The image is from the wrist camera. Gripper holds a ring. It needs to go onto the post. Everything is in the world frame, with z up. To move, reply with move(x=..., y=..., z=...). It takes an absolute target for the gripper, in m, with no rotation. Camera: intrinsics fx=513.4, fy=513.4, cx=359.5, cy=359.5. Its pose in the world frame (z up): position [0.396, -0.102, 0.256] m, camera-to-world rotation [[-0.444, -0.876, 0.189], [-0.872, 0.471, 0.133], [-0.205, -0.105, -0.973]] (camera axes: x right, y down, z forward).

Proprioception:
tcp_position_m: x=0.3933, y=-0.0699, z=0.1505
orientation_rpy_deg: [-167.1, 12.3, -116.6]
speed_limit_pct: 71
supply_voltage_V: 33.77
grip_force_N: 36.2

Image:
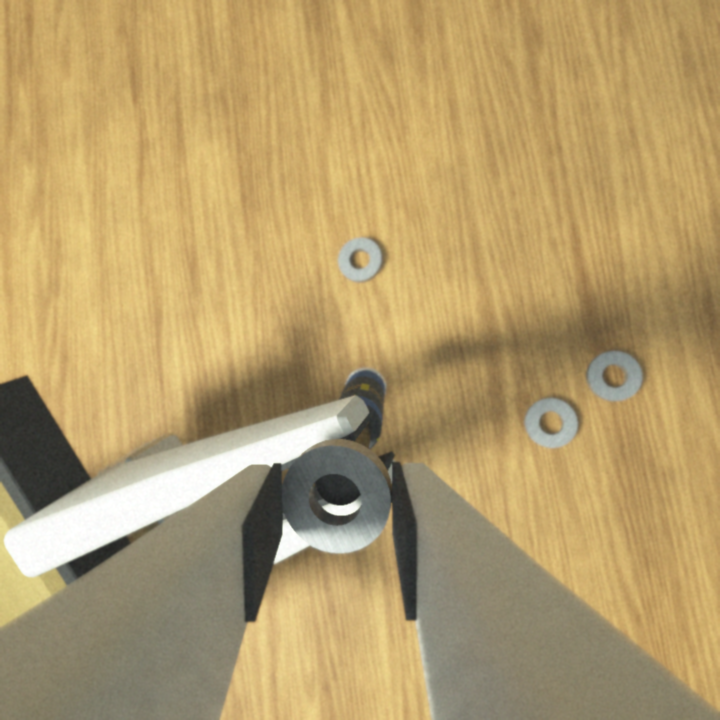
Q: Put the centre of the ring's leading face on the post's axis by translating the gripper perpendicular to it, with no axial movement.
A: move(x=0.3940, y=-0.0700, z=0.1507)
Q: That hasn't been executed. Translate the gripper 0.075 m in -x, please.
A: move(x=0.3183, y=-0.0699, z=0.1505)
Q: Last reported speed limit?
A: 71%
